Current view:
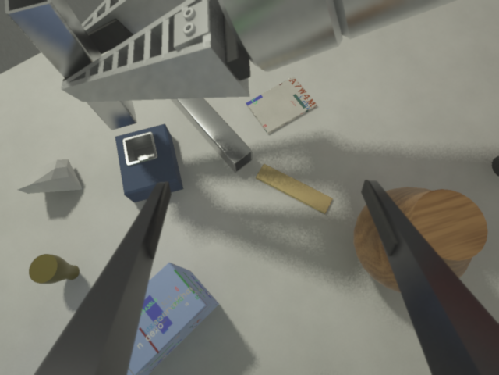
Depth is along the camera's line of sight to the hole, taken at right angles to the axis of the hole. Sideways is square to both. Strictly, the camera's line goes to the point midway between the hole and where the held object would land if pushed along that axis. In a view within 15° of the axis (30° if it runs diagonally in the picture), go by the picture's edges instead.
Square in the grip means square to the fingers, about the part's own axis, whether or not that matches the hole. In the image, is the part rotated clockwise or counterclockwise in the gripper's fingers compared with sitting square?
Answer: counterclockwise

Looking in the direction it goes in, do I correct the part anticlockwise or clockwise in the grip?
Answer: clockwise

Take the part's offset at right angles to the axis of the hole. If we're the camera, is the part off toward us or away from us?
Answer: away from us

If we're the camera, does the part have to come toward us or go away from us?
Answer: toward us

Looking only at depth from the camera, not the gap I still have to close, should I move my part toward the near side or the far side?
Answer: Toward the near side.
